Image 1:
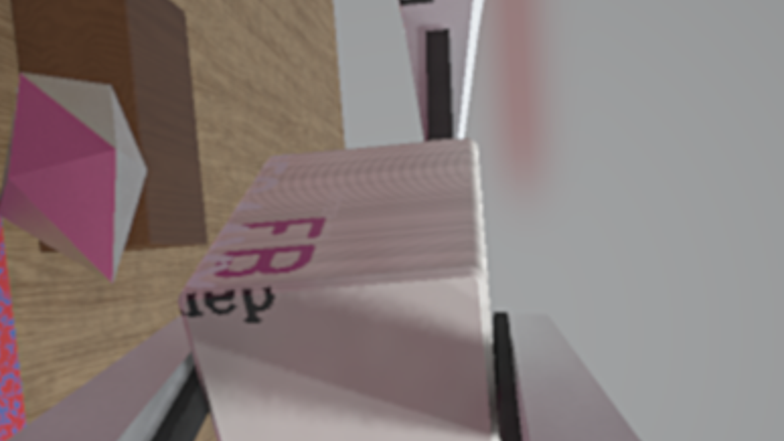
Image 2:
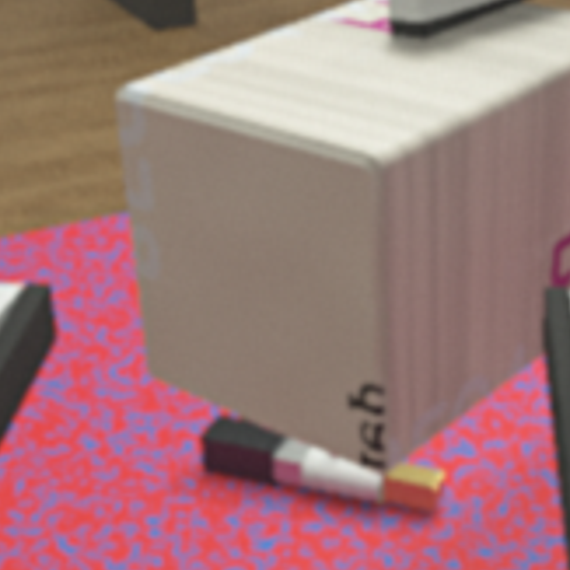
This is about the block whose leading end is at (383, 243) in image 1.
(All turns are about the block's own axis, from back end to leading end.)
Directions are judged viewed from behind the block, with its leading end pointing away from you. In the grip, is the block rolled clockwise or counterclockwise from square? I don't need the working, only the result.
counterclockwise
